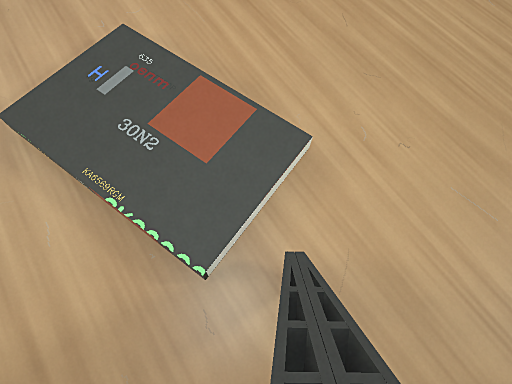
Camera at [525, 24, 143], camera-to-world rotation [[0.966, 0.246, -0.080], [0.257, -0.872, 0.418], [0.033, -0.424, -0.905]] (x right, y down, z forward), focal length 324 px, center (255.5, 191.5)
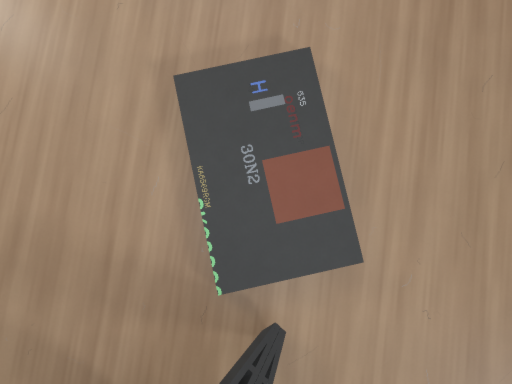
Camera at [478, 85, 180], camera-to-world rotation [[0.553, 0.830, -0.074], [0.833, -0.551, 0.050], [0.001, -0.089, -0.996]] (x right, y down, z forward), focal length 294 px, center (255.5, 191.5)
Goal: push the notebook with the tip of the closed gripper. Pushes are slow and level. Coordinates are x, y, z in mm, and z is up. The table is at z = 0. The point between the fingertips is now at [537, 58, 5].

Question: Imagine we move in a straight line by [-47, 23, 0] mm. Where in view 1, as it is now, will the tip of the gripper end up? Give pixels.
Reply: [206, 194]

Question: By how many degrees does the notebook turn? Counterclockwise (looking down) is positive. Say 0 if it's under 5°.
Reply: 0
